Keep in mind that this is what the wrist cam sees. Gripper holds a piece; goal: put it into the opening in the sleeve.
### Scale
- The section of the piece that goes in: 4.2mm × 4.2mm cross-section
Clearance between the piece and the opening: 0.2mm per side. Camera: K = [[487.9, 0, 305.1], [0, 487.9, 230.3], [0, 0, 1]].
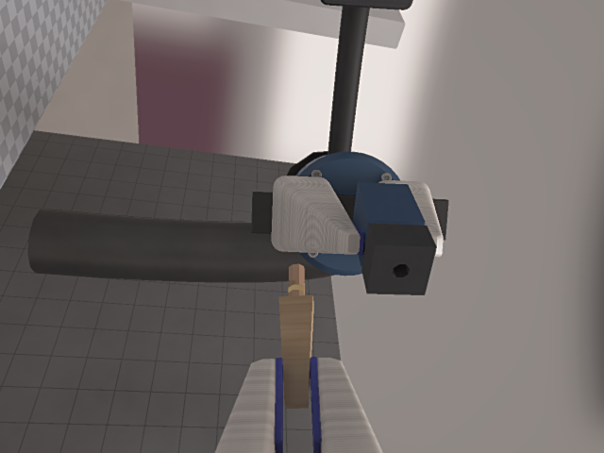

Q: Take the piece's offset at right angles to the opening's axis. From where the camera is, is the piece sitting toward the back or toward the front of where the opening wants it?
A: front

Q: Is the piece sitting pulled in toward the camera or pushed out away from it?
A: Pulled in toward the camera, 8.6 mm.

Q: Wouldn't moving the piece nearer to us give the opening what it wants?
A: No

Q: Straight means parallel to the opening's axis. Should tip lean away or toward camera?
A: away

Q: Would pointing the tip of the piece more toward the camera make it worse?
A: Yes

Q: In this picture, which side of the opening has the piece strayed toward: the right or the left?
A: It has strayed toward the left.

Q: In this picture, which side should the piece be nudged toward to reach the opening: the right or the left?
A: It should be nudged toward the right.

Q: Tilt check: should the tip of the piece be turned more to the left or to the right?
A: left

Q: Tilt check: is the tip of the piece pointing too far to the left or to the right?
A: right
